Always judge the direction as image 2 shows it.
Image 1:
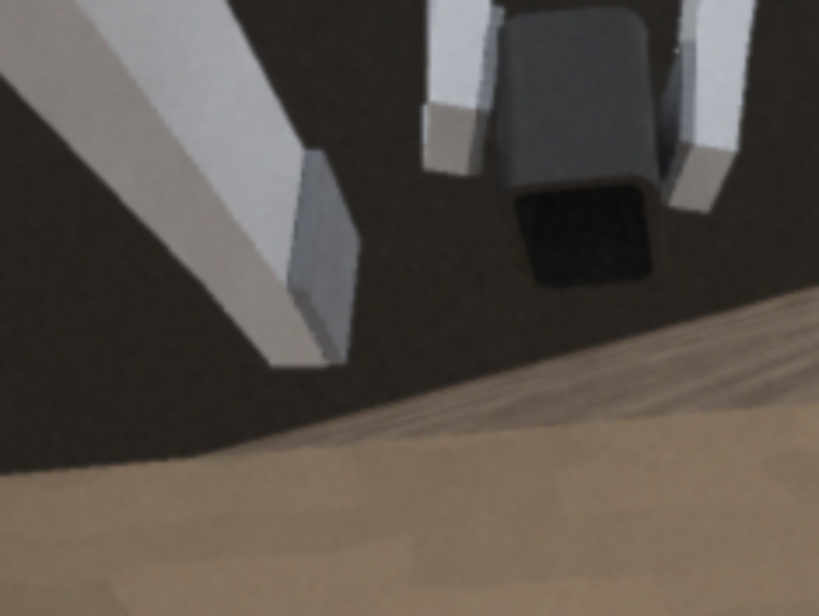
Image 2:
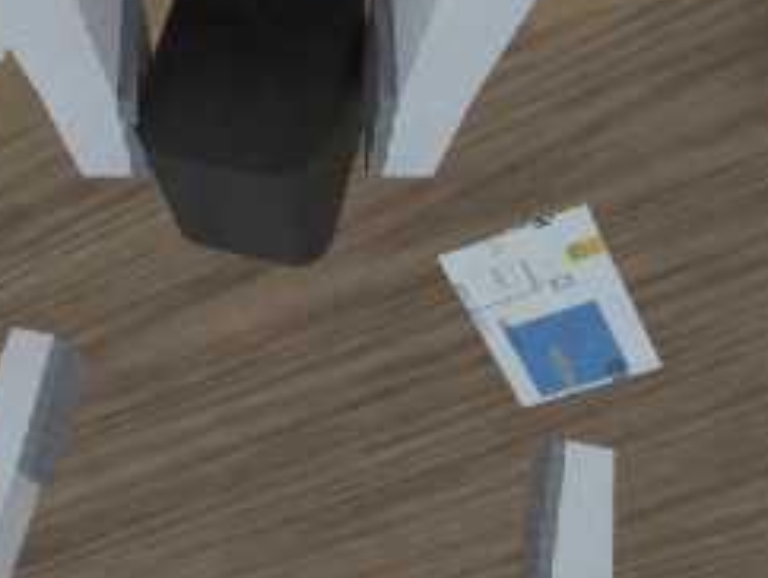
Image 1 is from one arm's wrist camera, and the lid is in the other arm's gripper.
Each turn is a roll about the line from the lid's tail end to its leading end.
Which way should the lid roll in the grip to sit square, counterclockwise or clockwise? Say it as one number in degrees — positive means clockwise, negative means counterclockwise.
-16

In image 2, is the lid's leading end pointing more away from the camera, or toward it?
Away
